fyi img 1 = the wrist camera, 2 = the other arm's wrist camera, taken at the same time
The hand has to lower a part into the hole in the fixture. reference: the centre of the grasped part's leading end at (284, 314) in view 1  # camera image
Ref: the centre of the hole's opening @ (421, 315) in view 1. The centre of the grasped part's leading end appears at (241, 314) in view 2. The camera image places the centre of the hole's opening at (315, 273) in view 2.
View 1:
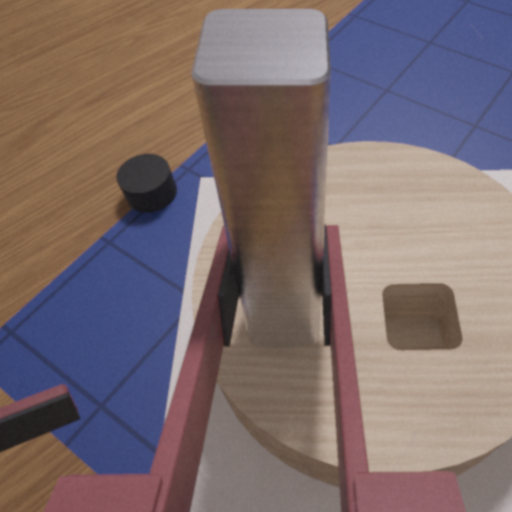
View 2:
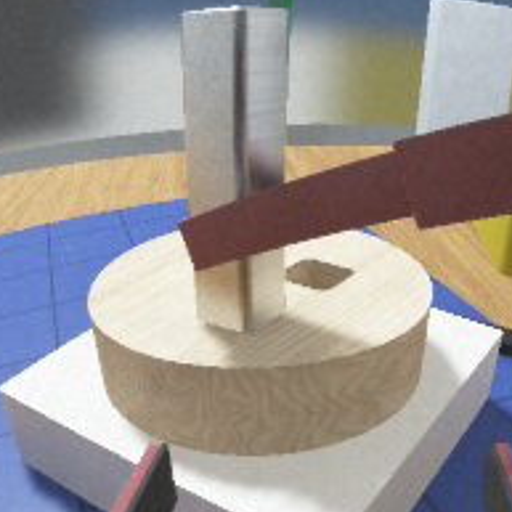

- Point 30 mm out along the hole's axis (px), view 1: (440, 260)
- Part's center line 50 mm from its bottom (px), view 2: (235, 146)
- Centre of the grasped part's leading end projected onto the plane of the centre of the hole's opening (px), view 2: (241, 320)
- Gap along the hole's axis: 2.0 mm
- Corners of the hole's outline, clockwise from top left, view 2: (270, 277), (306, 256), (359, 271), (326, 293)
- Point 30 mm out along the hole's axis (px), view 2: (319, 190)
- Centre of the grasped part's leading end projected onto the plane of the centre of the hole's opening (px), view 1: (284, 317)
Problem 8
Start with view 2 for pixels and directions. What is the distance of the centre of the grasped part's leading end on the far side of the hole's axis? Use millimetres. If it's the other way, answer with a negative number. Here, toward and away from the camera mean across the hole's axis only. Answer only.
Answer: -33.3
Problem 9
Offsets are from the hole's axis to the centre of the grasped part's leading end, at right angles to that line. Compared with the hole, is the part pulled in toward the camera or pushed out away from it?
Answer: Pulled in
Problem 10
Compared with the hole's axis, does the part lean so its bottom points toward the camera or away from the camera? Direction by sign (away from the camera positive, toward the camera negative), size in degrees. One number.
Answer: -3
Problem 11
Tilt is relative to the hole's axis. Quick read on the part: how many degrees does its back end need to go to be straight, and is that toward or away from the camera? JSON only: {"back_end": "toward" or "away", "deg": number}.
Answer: {"back_end": "toward", "deg": 3}
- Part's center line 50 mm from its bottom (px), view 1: (275, 200)
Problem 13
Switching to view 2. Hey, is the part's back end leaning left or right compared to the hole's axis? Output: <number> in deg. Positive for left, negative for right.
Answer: 1
